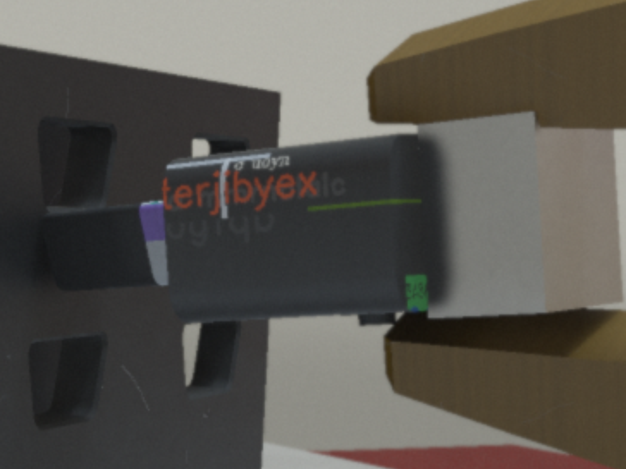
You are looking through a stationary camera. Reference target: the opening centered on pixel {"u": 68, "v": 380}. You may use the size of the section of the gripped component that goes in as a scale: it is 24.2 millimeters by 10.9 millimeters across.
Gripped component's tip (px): (89, 250)
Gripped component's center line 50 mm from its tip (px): (431, 223)
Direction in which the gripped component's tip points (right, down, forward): [-0.75, 0.03, 0.66]
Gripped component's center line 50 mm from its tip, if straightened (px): (452, 268)
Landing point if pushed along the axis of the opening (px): (74, 250)

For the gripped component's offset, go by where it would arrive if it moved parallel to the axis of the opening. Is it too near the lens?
Yes

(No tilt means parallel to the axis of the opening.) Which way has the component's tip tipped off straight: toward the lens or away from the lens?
Away from the lens, by 9.2°.

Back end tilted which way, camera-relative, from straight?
Toward the camera.
